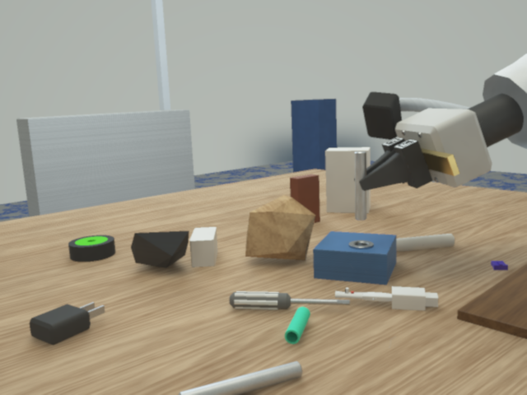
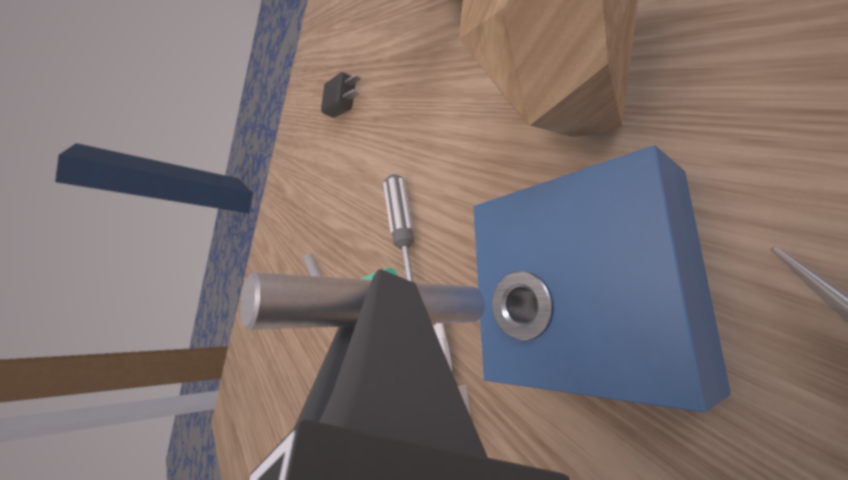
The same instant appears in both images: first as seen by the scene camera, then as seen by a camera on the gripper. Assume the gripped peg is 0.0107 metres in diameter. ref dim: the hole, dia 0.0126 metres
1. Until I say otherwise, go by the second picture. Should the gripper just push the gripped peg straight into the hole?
Yes. It's lined up and straight, so push it straight in.
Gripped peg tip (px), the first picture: (360,219)
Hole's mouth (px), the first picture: (361,243)
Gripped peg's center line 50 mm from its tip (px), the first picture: (360,166)
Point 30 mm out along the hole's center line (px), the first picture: (360,212)
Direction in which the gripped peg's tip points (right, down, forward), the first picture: [0.04, 0.98, 0.19]
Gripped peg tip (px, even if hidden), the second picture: (472,304)
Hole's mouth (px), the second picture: (518,304)
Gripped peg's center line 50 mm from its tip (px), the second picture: (314,301)
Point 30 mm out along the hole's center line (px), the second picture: (458,303)
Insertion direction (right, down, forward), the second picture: [0.77, 0.13, 0.63]
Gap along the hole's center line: 23.8 mm
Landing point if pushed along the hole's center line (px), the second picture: (518,304)
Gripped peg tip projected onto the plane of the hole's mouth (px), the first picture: (361,243)
